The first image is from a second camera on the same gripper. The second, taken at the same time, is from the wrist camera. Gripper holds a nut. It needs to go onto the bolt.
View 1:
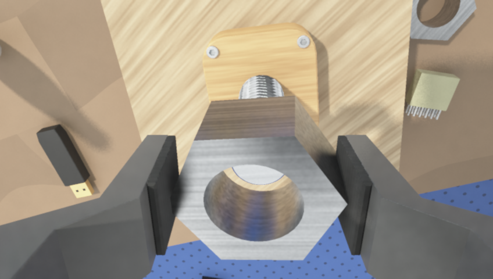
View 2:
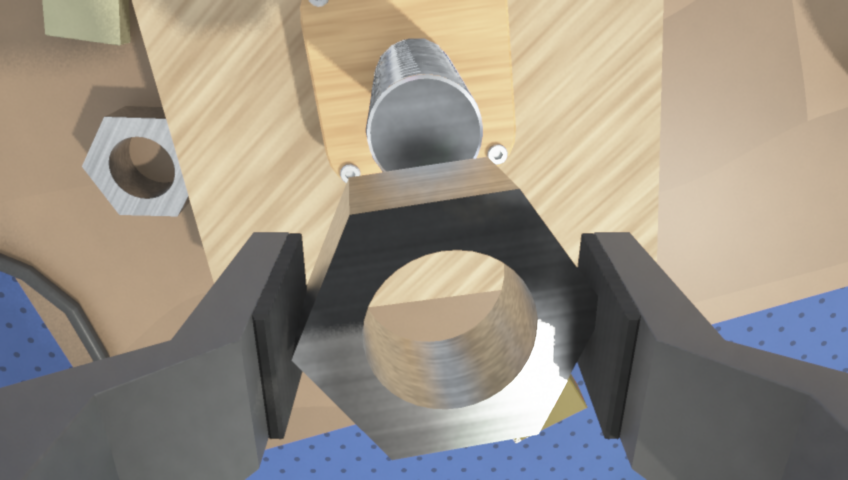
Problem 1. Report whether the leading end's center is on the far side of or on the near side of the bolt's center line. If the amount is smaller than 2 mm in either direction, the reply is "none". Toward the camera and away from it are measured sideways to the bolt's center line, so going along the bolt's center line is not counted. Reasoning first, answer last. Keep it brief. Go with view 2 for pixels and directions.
View 2: leading end at (432, 276), bolt at (425, 134)
View 1: leading end at (260, 158), bolt at (260, 160)
Let g be the gap along the axis, d the offset away from view 2's camera, and s the offset to the right in view 2
s ≈ -2.0 mm
In view 2 it looks 19.6 mm out along the axis: 0.24 g + 0.97 d + 0.04 s = 19.6
In view 1 it looks -0.7 mm out along the axis: 0.52 g - 0.85 d + 0.12 s = -0.7
Solving: g = 23.0 mm, d = 14.6 mm
Answer: Far side

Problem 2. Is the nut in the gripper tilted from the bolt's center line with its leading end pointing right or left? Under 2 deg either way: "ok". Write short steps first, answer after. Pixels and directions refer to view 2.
Leading end at (432, 276)
10 mm back along its center line: (443, 307)
If it were straight, that would be at (437, 312)
The difference has a component of 6.4 px right
At about 7.94 px/mm, that's 6.4 / 7.94 = 0.8 mm
Its tail end leans asin(0.8 / 10) = 5° that way, so its leading end points left
Answer: Left

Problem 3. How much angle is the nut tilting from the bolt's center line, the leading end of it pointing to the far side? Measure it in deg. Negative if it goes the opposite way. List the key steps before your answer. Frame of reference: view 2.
Leading end at (432, 276)
10 mm back along its center line: (443, 307)
If it were straight, that would be at (437, 312)
The difference has a component of 4.0 px to the near side
At about 6.92 px/mm, that's 4.0 / 6.92 = 0.6 mm
Its tail end leans asin(0.6 / 10) = 3° that way, so its leading end points to the far side
Answer: +3

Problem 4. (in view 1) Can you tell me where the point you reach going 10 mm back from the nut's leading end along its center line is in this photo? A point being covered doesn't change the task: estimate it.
(256, 184)

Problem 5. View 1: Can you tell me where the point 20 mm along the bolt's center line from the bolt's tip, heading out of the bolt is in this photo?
(259, 199)

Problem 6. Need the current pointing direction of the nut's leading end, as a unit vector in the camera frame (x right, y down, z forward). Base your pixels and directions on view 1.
[0.11, -0.53, 0.84]

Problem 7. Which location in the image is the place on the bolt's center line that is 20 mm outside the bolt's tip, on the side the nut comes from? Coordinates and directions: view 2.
(432, 170)

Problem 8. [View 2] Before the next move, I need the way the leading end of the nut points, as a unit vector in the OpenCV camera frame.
[-0.11, -0.33, 0.94]

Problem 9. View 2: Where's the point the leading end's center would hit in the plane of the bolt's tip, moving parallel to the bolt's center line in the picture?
(425, 217)

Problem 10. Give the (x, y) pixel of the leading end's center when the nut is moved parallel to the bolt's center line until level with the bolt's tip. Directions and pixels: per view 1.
(261, 118)

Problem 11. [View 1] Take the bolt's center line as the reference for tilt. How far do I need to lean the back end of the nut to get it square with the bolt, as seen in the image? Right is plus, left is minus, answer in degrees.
4°

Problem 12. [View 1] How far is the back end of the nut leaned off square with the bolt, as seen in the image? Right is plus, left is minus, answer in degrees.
-4°

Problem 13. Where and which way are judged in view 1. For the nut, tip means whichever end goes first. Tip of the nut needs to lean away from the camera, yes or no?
Yes

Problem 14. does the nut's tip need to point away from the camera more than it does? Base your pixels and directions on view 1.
yes
